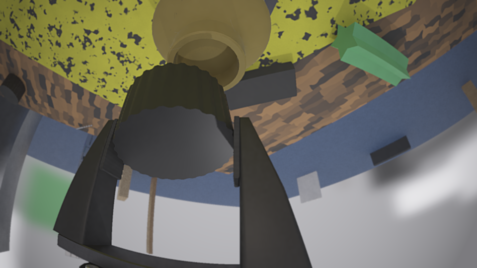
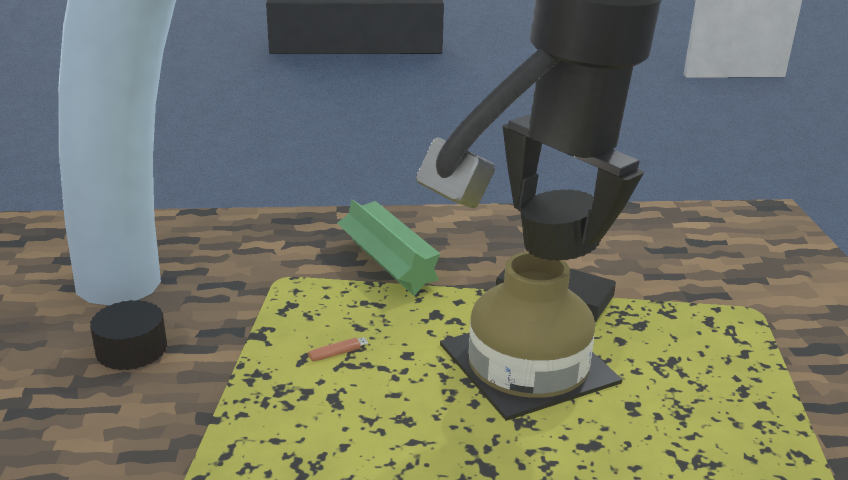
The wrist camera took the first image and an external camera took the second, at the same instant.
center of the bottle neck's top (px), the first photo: (205, 67)
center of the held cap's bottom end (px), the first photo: (176, 107)
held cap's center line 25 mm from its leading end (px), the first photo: (174, 147)
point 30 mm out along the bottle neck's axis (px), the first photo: (201, 106)
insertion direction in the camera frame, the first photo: [-0.05, -0.85, 0.52]
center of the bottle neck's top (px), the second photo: (537, 266)
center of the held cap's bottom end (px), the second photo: (562, 241)
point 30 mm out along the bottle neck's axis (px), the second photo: (541, 229)
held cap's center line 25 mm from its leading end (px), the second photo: (559, 209)
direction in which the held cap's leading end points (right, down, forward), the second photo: [0.15, 0.88, 0.46]
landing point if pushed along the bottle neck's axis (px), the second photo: (559, 271)
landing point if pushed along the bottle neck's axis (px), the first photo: (182, 76)
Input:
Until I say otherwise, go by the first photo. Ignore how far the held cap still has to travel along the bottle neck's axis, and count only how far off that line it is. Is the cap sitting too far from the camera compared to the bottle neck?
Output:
Yes
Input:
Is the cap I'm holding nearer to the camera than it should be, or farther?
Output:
It's farther than it should be.
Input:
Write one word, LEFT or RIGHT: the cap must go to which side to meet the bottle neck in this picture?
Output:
RIGHT
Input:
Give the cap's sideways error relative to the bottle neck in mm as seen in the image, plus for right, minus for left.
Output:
-12.5 mm
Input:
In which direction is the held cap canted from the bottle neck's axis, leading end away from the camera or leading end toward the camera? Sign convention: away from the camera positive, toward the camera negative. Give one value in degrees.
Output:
8
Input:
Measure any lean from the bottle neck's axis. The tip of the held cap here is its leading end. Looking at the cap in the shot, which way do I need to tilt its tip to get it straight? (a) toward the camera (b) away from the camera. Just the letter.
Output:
a
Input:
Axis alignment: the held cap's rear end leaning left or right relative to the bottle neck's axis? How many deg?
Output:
right, 6°
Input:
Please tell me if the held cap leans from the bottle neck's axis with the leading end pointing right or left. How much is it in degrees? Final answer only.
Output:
left, 6°
